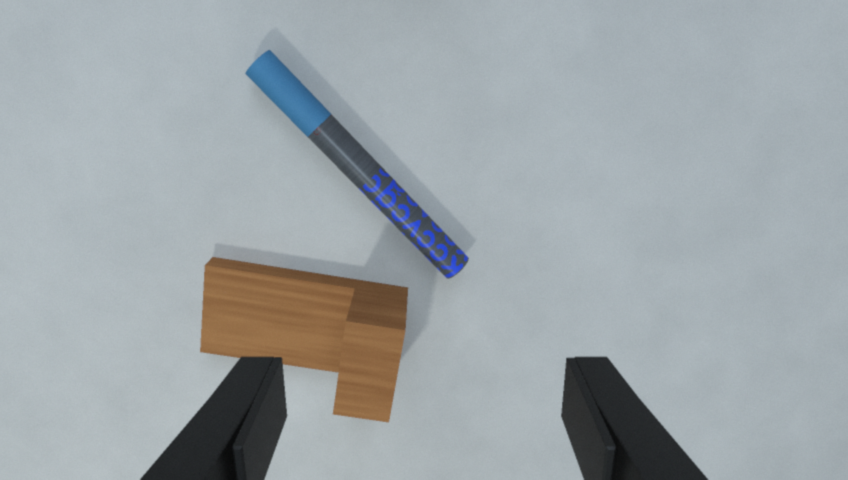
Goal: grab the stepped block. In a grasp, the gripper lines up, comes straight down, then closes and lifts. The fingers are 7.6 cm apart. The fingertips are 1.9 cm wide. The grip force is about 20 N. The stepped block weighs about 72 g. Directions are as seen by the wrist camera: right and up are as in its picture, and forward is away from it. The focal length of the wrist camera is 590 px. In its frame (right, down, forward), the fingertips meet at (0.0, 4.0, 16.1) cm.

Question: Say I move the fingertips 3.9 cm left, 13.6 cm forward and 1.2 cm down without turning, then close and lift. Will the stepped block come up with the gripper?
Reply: Yes

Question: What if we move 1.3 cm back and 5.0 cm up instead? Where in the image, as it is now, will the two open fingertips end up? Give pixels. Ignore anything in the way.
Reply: (273, 202) and (574, 202)

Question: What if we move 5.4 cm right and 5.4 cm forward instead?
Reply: (467, 350) and (676, 350)

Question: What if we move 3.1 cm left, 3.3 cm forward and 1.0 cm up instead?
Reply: (214, 331) and (445, 331)

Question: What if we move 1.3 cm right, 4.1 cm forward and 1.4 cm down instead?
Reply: (351, 398) and (573, 398)

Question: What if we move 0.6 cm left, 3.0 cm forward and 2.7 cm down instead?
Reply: (289, 445) and (523, 445)

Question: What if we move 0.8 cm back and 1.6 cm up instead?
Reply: (278, 330) and (570, 331)
